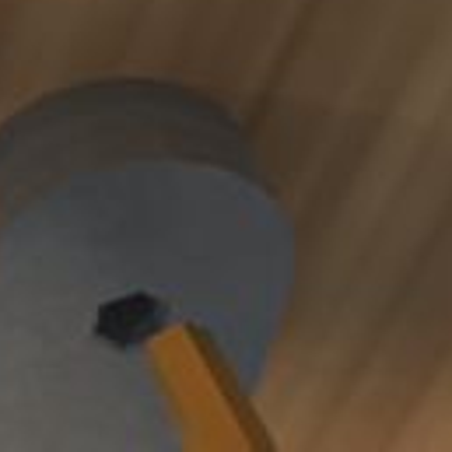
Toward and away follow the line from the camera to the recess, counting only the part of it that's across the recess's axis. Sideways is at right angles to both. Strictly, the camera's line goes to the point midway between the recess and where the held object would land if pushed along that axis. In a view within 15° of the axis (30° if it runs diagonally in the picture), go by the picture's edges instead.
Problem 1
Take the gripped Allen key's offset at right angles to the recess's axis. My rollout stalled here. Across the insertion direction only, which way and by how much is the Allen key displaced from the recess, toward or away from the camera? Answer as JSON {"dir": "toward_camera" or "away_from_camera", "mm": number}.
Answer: {"dir": "toward_camera", "mm": 3.1}

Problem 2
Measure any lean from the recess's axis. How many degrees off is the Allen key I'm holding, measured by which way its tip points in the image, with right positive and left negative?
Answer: -8°

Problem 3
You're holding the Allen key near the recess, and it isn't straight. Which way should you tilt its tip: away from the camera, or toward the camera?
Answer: away

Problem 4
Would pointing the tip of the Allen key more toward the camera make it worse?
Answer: Yes

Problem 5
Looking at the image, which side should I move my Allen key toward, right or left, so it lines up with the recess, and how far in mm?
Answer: Left, 1.6 mm

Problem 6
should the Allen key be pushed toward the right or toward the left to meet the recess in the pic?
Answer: toward the left
